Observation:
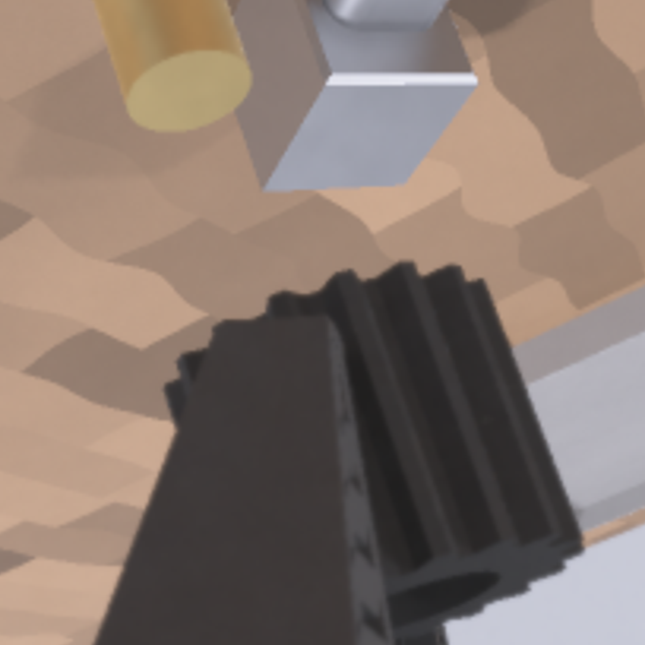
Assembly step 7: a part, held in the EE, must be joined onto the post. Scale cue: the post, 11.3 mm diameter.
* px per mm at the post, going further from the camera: 6.7
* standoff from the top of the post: 25 mm
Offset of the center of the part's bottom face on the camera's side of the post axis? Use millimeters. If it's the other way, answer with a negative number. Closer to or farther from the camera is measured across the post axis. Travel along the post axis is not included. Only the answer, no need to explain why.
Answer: -4
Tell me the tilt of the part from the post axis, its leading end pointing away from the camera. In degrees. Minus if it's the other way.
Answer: 0
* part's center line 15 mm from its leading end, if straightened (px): (383, 511)
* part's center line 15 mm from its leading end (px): (383, 511)
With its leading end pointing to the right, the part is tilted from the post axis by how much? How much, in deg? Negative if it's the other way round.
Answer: 0
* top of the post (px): (189, 92)
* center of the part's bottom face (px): (329, 351)
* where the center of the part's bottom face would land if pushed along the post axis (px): (244, 104)
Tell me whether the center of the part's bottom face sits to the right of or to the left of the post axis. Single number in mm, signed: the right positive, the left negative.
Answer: 4
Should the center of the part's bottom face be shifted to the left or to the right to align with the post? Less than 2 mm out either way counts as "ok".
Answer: left
